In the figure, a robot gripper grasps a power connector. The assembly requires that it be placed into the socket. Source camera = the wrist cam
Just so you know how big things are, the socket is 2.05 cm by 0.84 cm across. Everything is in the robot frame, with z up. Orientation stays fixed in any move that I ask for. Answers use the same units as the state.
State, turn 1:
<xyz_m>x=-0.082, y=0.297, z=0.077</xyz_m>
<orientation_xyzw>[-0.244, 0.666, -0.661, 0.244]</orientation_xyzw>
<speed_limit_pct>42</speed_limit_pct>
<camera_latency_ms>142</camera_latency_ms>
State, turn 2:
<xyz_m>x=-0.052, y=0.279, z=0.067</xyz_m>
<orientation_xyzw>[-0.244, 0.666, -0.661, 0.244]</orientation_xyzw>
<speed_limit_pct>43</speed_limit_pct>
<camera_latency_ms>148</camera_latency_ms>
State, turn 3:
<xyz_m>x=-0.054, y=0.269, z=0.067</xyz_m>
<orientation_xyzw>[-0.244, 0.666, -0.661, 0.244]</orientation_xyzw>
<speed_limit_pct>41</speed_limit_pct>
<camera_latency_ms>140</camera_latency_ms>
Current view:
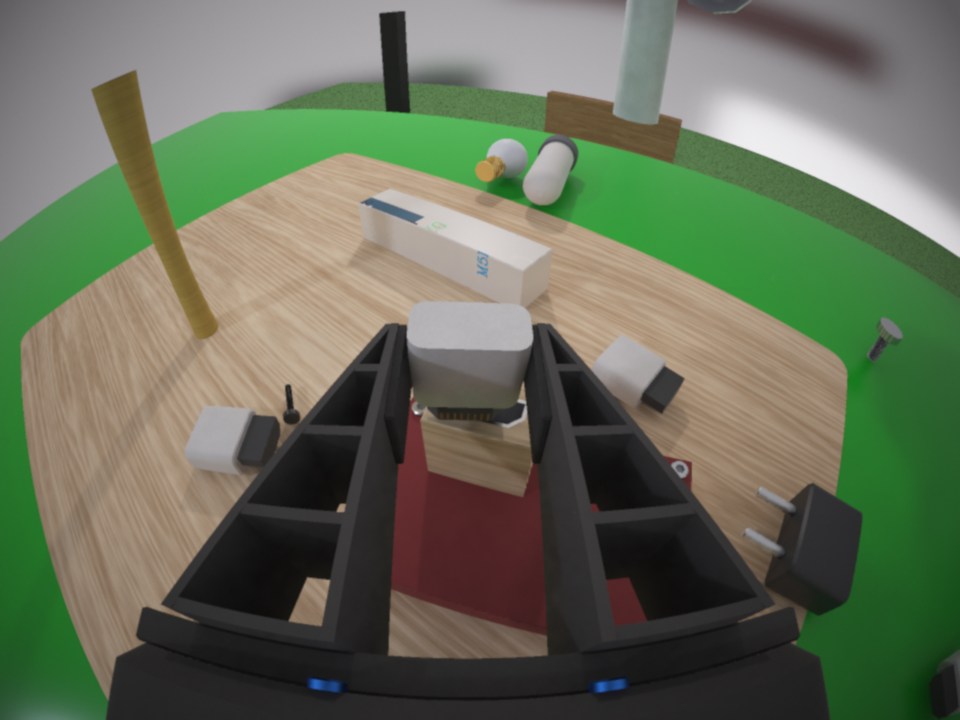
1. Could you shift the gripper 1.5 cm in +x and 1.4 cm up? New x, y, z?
x=-0.039, y=0.269, z=0.081

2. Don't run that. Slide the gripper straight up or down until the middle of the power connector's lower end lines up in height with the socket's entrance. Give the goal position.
x=-0.054, y=0.269, z=0.065
